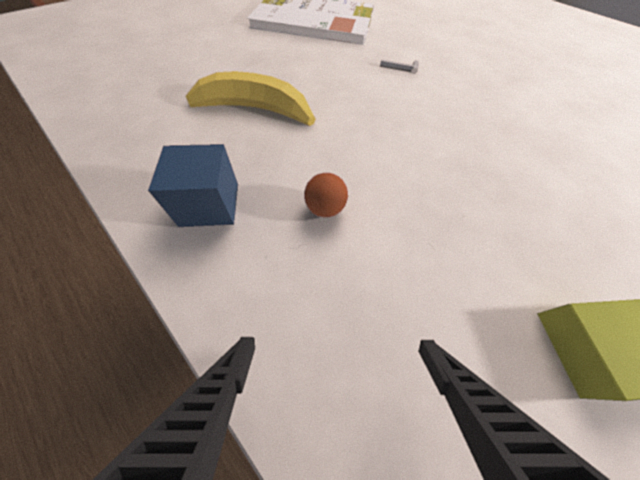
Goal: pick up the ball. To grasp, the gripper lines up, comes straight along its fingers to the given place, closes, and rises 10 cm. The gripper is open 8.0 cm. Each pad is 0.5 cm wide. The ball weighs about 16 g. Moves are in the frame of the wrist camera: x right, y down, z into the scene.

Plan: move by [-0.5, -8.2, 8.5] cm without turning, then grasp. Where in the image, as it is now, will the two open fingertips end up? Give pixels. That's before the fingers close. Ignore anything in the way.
[276, 201] and [372, 204]

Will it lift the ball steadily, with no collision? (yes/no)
yes

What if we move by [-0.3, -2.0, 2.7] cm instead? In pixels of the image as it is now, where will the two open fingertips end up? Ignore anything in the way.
[262, 290] and [396, 293]

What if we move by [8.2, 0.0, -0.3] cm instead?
[427, 345] and [591, 348]

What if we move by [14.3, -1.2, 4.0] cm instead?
[493, 298] and [612, 301]

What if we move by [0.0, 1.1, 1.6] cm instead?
[262, 350] and [407, 352]
